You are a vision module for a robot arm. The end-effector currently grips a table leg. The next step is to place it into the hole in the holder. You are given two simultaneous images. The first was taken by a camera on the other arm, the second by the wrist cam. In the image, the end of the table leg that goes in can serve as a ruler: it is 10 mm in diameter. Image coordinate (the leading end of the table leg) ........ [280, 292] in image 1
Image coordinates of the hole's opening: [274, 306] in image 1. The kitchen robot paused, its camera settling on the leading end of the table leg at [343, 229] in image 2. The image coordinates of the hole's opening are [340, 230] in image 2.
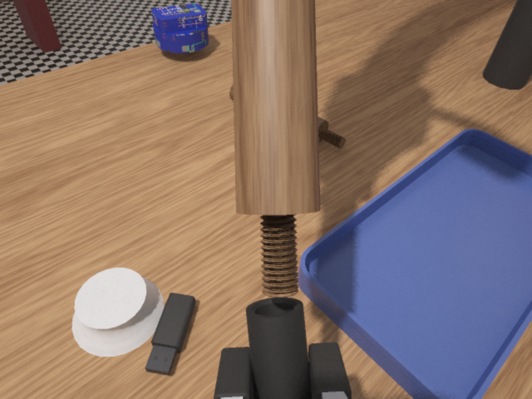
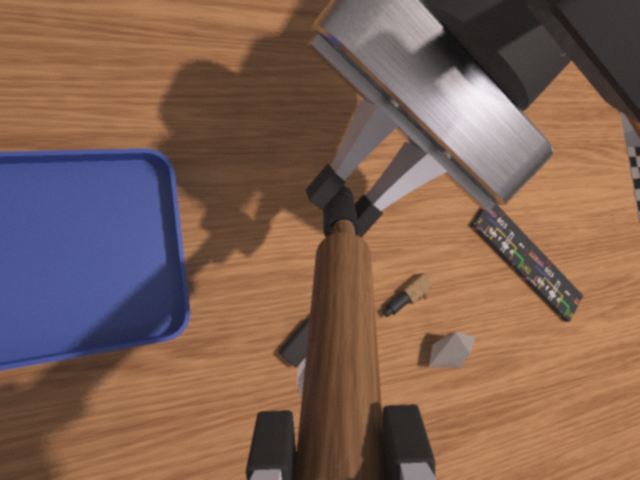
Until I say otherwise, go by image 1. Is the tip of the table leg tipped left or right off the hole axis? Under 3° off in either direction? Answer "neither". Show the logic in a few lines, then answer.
Tip at [280, 292]
50 mm back along its center line: [275, 101]
If it were straight, that would be at [262, 101]
The difference has a component of 13.5 px right
At about 3.88 px/mm, that's 13.5 / 3.88 = 3.5 mm
Its tail end leans asin(3.5 / 50) = 4° that way, so its tip points left
Answer: Left
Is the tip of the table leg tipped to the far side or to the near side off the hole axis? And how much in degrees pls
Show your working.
Tip at [280, 292]
50 mm back along its center line: [275, 101]
If it were straight, that would be at [262, 101]
The difference has a component of 0.5 px to the far side
At about 0.78 px/mm, that's 0.5 / 0.78 = 0.6 mm
Its tail end leans asin(0.6 / 50) = 1° that way, so its tip points to the near side
Answer: Near side, 1°
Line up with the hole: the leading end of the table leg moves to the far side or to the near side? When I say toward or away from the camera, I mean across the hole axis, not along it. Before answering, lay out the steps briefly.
Image 1: tip at [280, 292], hole at [274, 306]
Image 2: tip at [343, 229], hole at [340, 230]
Let g be the gap along the axis, d the offset away from image 1's camera, and s the offset to the right in image 1
s ≈ 1.9 mm
In image 1 it looks 3.5 mm out along the axis: 0.94 g + 0.33 d = 3.5
In image 2 it looks 1.3 mm across the axis (right is positive): -0.72 d - 0.69 s = 1.3
Solving: g = 5.0 mm, d = -3.6 mm
Answer: Far side
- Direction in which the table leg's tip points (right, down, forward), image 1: [0.03, 1.00, 0.04]
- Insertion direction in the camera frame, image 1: [0.09, 0.99, 0.05]
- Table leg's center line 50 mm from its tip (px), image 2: [342, 302]
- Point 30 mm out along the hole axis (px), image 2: [344, 271]
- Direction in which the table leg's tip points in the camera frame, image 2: [0.04, -0.51, 0.86]
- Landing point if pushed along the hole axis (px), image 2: [343, 223]
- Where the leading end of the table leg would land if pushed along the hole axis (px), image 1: [281, 310]
